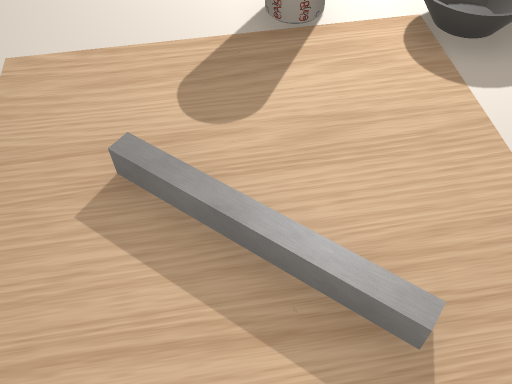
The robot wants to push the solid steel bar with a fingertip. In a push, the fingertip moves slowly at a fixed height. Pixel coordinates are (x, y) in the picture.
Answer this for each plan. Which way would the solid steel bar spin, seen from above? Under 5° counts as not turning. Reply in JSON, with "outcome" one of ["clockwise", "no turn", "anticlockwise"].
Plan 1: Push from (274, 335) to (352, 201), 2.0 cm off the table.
{"outcome": "anticlockwise"}
